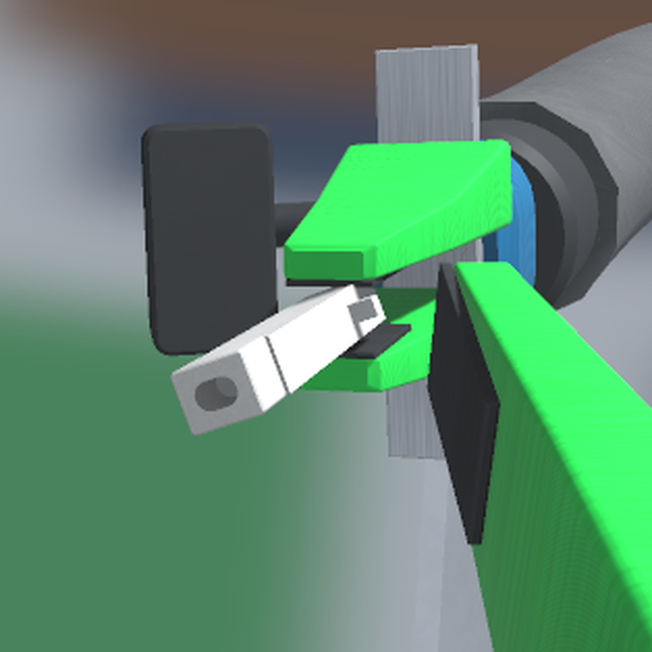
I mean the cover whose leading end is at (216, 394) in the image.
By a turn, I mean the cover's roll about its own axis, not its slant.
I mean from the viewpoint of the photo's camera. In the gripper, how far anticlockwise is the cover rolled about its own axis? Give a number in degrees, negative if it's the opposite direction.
+19

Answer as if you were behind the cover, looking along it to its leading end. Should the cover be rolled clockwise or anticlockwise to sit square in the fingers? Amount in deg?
Anticlockwise, 19°

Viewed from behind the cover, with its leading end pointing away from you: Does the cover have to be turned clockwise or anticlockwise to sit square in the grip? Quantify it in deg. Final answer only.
Anticlockwise, 19°

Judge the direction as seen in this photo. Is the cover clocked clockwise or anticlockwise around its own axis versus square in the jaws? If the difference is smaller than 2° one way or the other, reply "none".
Anticlockwise
